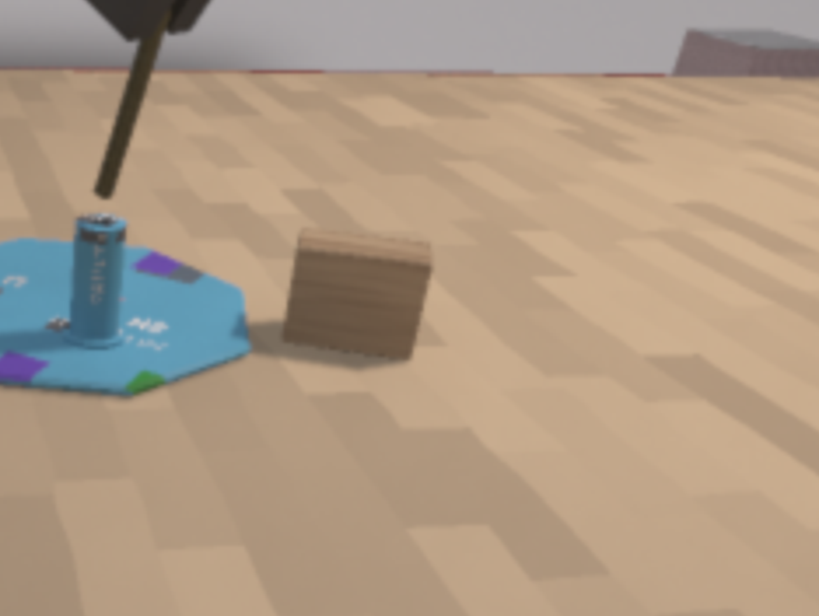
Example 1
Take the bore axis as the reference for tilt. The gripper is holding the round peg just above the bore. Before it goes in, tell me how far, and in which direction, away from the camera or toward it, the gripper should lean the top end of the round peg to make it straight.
13 degrees, away from the camera
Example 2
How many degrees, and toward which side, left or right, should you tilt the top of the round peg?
12 degrees, left
